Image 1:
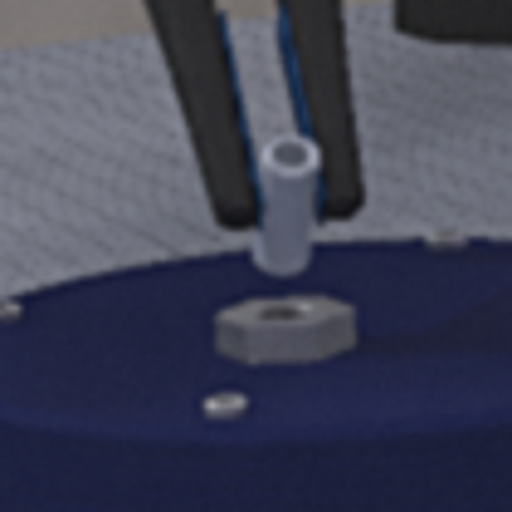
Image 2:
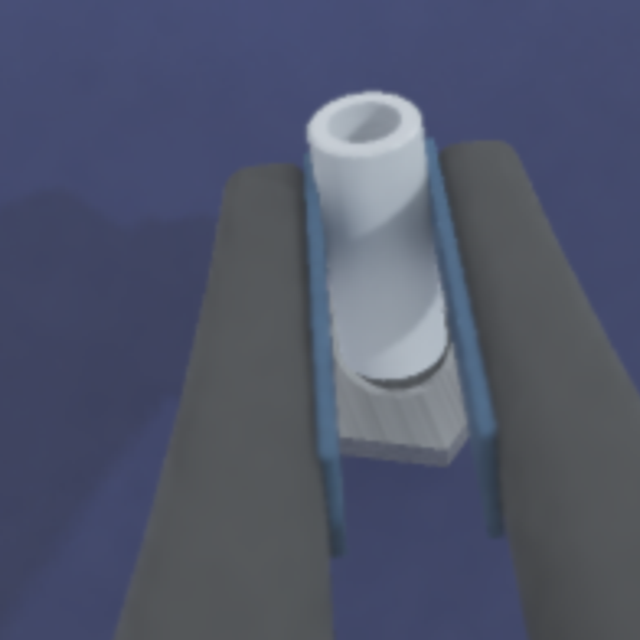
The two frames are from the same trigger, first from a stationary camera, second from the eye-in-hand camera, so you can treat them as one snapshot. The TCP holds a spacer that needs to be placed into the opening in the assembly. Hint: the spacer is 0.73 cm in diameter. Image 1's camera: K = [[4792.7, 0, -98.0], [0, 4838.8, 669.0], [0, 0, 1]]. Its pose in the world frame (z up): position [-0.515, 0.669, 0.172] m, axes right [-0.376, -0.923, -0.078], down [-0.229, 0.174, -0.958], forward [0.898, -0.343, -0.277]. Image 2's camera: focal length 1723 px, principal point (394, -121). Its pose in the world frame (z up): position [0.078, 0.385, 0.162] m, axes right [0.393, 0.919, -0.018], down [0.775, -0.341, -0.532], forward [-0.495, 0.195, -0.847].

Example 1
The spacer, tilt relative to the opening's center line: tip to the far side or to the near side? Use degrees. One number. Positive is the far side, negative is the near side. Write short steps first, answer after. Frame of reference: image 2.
If it were straight, the spacer would be seen about 17° from end-on
It's seen about 51° from end-on
Its rear end leans 51 - 17 = 34° to the far side, so its tip points to the near side
=> -34

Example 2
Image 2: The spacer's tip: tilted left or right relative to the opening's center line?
Right

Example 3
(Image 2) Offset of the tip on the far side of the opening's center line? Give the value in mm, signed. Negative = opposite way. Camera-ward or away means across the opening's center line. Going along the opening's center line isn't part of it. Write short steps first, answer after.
Image 2: tip at (392, 342), opening at (396, 332)
Image 1: tip at (280, 255), opening at (284, 311)
Let g be the gap along the axis, d the offset away from image 2's camera, and s the offset to the right in image 2
s ≈ -0.3 mm
In image 2 it looks -0.7 mm out along the axis: 0.3 g + 0.95 d = -0.7
In image 1 it looks 7.4 mm out along the axis: 0.98 g - 0.21 d - 0.02 s = 7.4
Solving: g = 6.9 mm, d = -2.9 mm
=> -2.9
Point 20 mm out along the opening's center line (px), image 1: (275, 160)
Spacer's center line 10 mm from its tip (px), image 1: (286, 199)
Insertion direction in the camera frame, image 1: [0.08, 0.96, 0.28]
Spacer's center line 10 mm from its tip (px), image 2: (377, 223)
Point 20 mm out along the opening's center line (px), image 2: (390, 234)
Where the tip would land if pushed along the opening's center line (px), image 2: (394, 372)
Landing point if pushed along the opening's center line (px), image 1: (283, 307)
